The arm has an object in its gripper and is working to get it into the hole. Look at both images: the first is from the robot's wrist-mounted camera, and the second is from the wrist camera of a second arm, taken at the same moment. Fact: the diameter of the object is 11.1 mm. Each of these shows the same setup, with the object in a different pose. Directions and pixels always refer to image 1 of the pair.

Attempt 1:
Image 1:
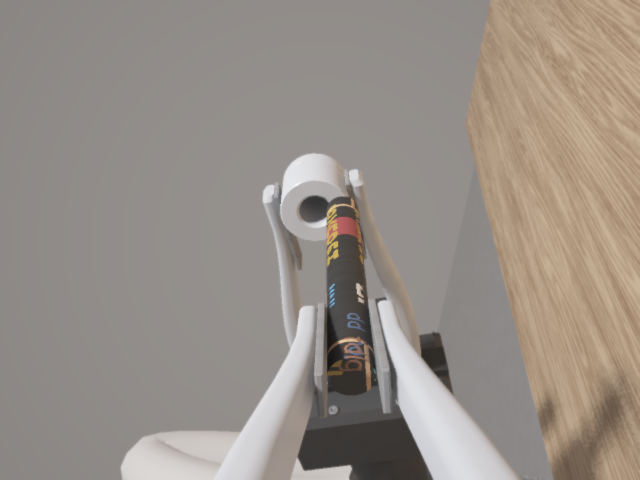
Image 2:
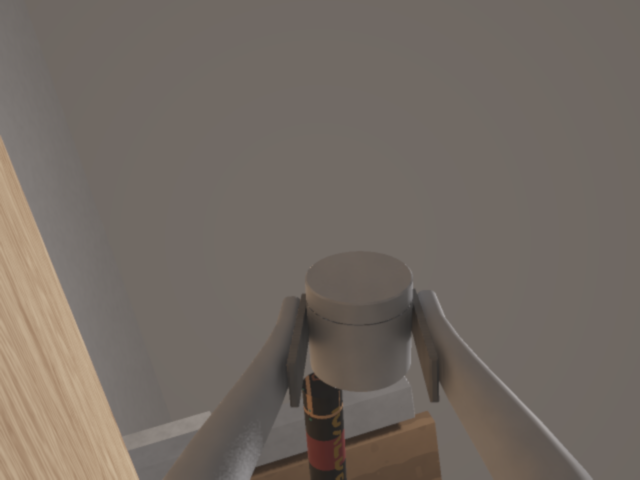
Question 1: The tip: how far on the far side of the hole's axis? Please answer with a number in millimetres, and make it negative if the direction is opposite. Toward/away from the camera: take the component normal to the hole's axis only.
-5.8

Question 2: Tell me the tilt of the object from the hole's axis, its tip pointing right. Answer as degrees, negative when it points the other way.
+0.8

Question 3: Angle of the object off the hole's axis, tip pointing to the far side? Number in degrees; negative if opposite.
+1.3
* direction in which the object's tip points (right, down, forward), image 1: [0.01, -0.48, 0.87]
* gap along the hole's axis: 11.3 mm

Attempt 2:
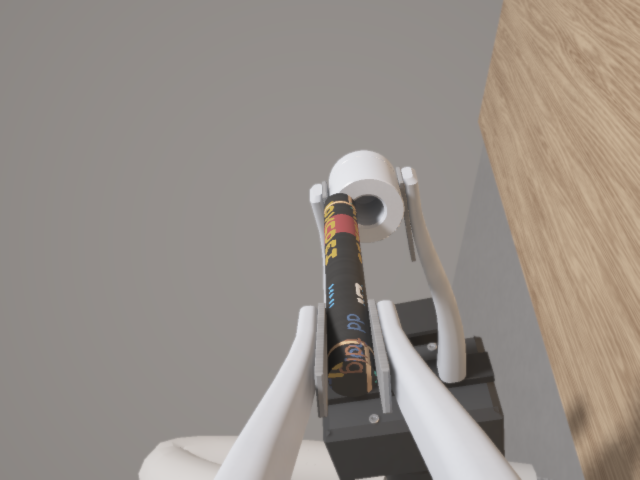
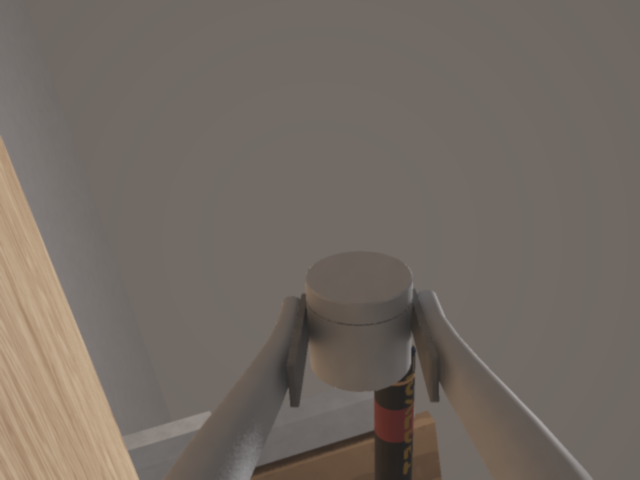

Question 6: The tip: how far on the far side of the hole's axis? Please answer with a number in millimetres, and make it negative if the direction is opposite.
-3.2

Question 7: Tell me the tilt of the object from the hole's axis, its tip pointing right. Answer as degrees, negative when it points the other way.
0.0

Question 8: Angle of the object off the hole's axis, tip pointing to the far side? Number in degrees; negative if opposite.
0.0
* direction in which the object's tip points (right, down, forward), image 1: [-0.01, -0.50, 0.86]
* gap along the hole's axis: 0.1 mm

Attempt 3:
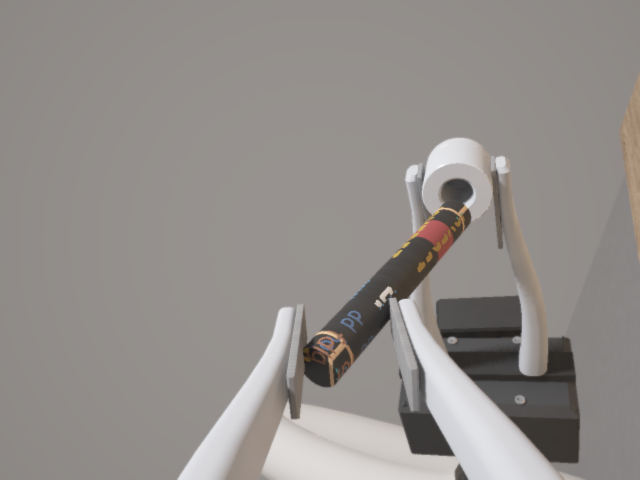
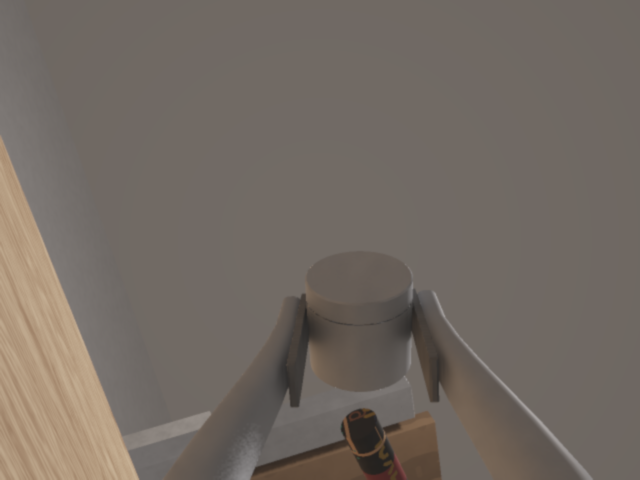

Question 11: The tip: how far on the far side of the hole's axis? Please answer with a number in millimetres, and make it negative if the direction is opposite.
-4.9

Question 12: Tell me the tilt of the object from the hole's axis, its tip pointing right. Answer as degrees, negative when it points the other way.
+19.5
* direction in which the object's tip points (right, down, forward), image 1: [0.54, -0.44, 0.72]
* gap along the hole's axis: 26.4 mm

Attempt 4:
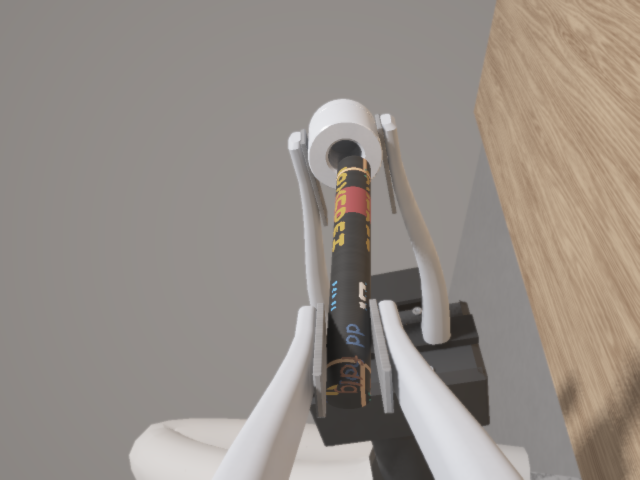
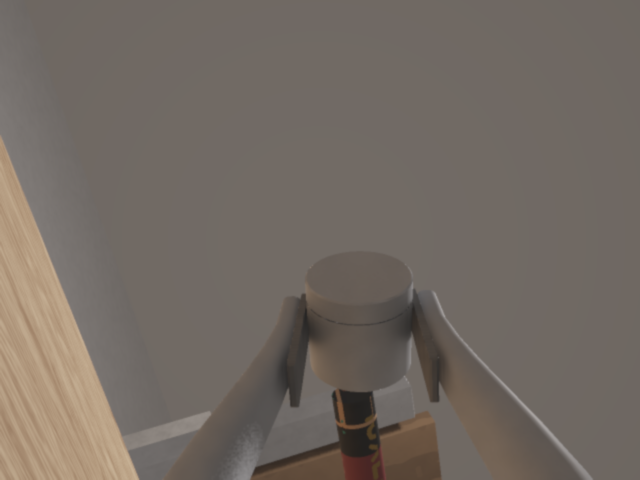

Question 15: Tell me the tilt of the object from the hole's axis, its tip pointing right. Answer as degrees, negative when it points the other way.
+5.8

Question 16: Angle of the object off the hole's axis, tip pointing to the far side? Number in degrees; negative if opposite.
-14.1
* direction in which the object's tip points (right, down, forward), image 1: [0.06, -0.71, 0.71]
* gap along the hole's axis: 10.7 mm

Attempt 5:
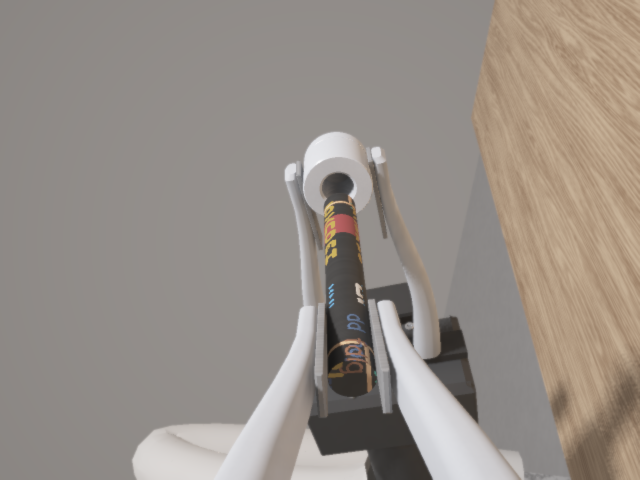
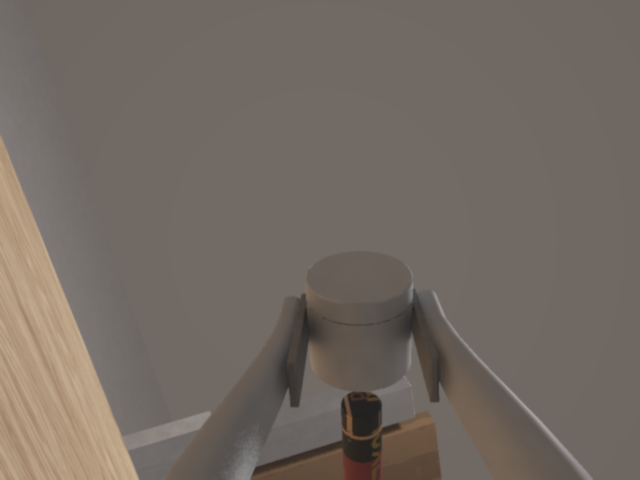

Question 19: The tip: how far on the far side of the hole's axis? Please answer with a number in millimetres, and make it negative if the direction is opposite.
0.0

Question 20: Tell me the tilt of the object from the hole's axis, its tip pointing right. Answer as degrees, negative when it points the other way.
0.0

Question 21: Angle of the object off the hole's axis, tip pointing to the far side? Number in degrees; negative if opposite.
0.0
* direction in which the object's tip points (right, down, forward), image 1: [-0.01, -0.50, 0.86]
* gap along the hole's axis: 15.0 mm
